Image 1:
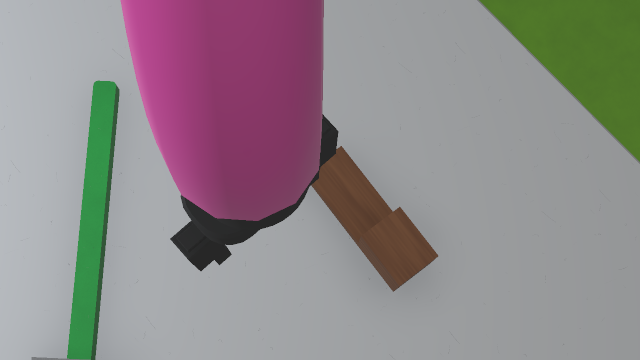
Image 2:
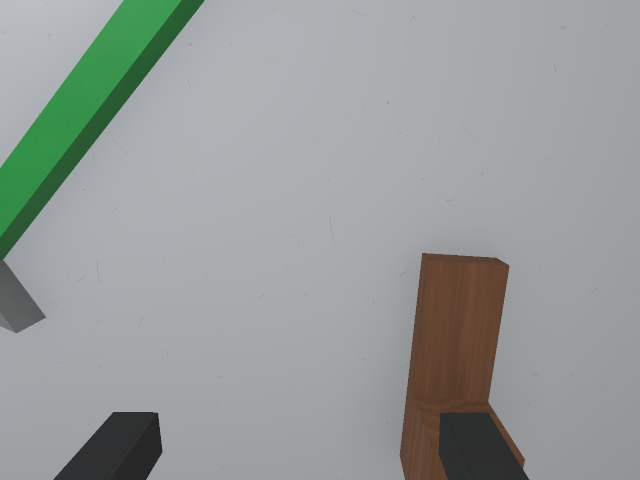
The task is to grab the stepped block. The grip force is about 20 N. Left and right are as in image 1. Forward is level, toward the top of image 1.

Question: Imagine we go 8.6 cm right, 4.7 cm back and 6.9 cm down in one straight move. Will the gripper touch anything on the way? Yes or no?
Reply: Yes
